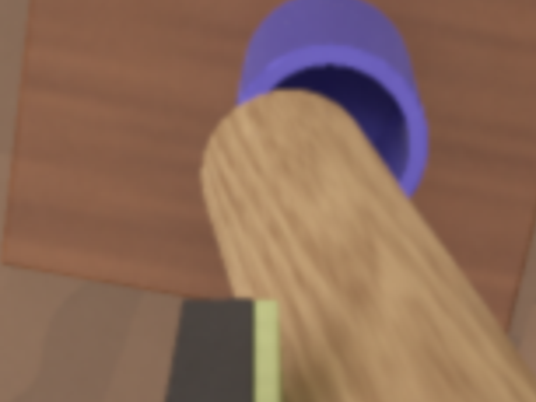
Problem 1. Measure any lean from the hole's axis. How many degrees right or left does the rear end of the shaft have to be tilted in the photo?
8° left.

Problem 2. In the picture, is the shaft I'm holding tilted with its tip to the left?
Yes

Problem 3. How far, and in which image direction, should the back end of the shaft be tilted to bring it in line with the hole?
8° to the left

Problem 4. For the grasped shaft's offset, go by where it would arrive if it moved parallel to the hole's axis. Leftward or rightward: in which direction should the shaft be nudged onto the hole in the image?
Rightward
